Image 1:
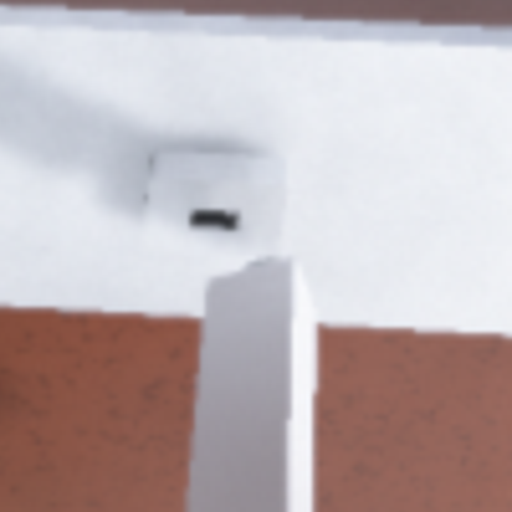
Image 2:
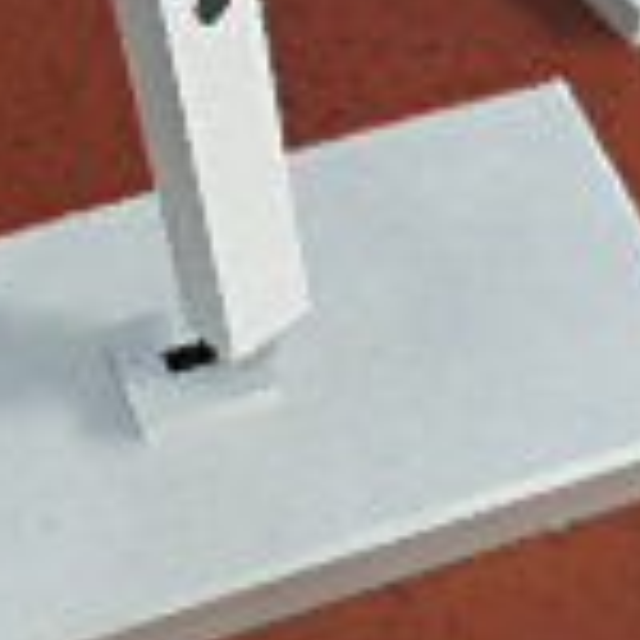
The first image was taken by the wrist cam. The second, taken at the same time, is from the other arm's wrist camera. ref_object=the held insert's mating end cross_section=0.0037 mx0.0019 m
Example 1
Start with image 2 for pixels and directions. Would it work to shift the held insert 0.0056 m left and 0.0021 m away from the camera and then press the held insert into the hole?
Not yet. Swing the held insert's rear end 8° right and 17° toward the camera, pivoting on its tip. Twist it 24° clockwise, as seen from its rear end. Then make that move, and guide it straight in.
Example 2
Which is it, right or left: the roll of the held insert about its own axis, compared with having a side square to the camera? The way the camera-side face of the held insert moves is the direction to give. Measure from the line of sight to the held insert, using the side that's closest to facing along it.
right
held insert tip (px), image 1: (262, 263)
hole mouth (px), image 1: (214, 219)
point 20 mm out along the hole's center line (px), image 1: (206, 402)
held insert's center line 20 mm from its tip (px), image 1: (255, 395)
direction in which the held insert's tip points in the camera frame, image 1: [0.15, -0.65, 0.74]
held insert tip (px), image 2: (257, 364)
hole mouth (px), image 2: (190, 356)
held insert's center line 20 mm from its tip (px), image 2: (219, 172)
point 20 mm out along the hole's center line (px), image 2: (182, 217)
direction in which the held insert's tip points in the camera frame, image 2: [0.12, 0.60, 0.79]
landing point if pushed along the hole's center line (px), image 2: (257, 375)
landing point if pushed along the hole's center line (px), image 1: (262, 248)
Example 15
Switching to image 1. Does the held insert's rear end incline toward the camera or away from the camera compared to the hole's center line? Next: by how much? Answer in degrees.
18° toward
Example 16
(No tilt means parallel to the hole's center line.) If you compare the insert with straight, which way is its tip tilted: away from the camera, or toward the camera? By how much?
Away from the camera, 18 degrees
